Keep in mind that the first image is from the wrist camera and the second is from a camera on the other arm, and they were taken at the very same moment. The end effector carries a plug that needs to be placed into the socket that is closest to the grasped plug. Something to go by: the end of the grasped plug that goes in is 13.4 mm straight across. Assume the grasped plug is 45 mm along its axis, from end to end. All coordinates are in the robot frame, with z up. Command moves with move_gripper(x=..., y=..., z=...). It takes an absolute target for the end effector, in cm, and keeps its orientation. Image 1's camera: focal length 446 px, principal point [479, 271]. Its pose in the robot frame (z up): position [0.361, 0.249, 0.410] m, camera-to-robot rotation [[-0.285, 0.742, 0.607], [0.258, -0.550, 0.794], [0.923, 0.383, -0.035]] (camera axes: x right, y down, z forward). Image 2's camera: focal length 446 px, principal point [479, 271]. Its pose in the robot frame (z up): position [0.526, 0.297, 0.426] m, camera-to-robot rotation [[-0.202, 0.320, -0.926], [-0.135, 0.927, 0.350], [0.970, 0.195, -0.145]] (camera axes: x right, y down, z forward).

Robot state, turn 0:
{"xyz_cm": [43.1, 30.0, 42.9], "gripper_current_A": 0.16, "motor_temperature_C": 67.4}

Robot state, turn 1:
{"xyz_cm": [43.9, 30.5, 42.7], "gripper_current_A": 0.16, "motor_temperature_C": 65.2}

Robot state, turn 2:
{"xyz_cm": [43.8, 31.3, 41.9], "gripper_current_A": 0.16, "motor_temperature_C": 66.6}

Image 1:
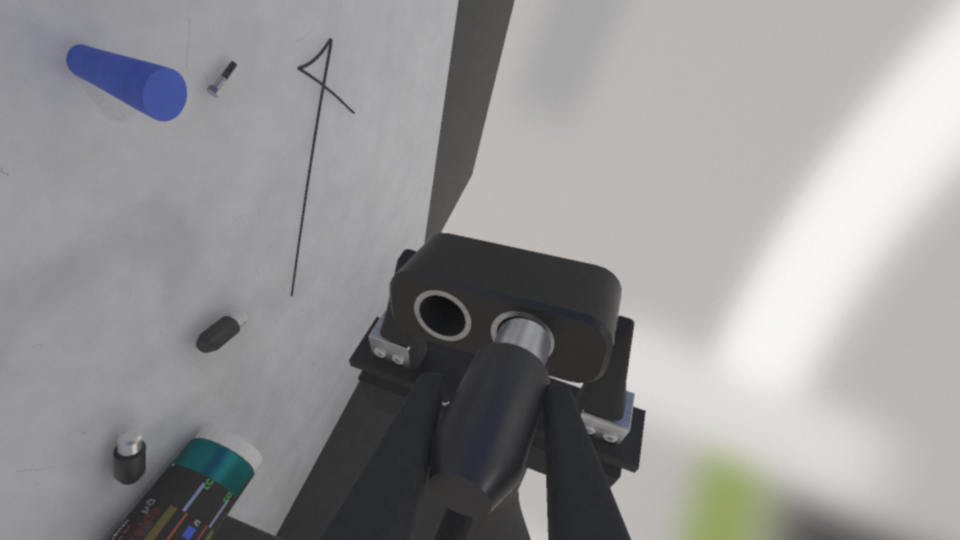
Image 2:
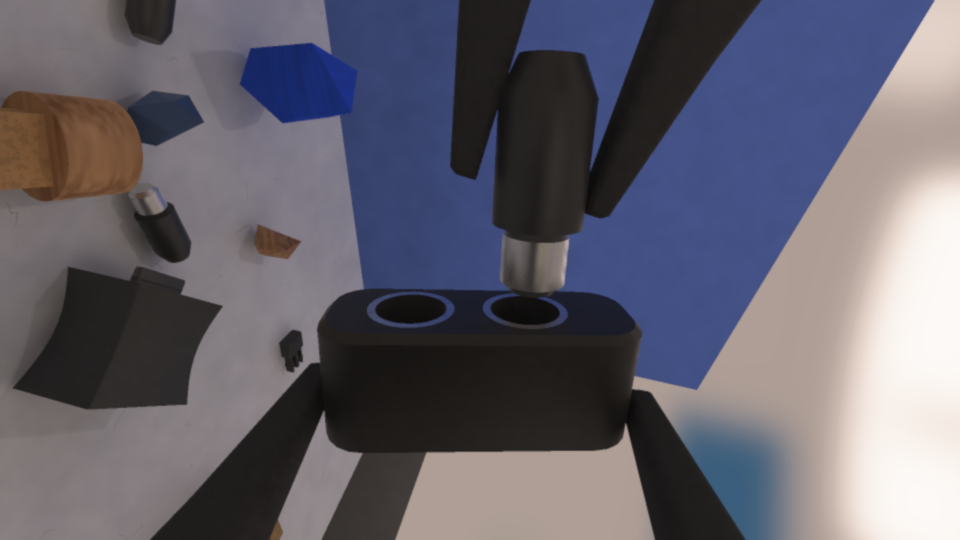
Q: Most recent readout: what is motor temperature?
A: 66.6 C

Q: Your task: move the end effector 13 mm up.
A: move_gripper(x=43.8, y=31.3, z=43.2)

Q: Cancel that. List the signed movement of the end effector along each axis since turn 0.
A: [0.7, 1.3, -1.0]
